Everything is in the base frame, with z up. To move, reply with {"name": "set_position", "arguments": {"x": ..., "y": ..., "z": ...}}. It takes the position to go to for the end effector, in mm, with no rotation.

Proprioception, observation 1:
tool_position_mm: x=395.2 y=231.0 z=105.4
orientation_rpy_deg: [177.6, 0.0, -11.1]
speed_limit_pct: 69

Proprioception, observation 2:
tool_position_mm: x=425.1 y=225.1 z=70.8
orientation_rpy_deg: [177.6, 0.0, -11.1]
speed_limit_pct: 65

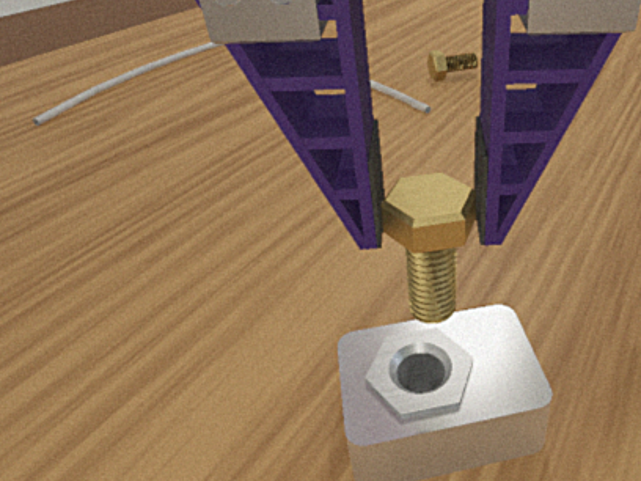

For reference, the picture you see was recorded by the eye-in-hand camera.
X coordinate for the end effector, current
425.1
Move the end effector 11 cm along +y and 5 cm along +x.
{"name": "set_position", "arguments": {"x": 475.1, "y": 335.1, "z": 70.8}}
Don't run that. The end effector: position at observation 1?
x=395.2 y=231.0 z=105.4
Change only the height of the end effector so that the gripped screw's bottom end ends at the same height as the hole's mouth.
{"name": "set_position", "arguments": {"x": 425.1, "y": 225.1, "z": 49.0}}
